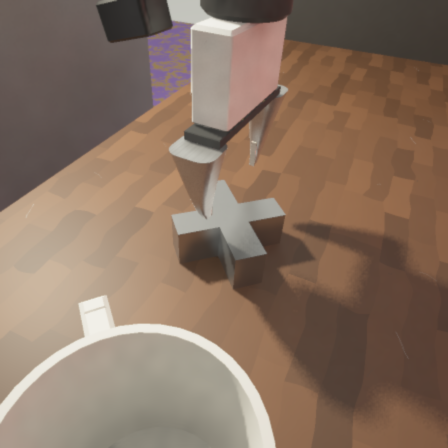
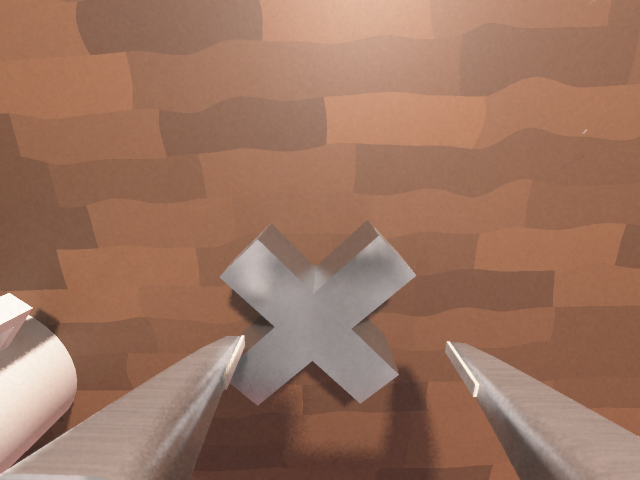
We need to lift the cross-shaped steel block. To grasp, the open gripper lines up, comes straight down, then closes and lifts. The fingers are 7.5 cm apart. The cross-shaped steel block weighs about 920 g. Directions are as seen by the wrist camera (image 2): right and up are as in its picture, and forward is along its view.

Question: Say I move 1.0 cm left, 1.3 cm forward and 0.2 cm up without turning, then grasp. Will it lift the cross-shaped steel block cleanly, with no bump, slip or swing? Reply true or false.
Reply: false

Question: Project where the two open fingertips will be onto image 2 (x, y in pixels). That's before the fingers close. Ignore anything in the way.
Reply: (229, 324) and (409, 329)

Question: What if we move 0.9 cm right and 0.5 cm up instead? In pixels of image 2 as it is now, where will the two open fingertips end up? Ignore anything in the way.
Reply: (268, 327) and (469, 333)

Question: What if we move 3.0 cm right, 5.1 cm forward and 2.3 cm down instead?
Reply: (322, 350) and (460, 355)
